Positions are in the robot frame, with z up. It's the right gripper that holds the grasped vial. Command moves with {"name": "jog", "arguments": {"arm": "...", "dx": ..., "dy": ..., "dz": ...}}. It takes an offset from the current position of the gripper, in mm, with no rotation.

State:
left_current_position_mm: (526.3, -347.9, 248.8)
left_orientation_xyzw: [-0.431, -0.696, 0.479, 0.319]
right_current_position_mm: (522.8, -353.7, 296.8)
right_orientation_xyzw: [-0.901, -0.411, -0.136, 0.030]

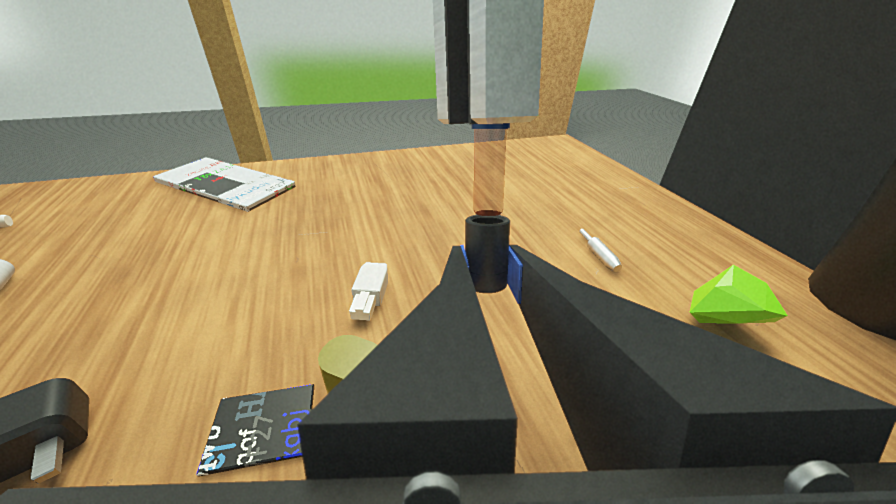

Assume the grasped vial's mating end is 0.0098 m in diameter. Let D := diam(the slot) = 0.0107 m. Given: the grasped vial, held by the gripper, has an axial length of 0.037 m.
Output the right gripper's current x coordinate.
522.8 mm
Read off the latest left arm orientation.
[-0.431, -0.696, 0.479, 0.319]
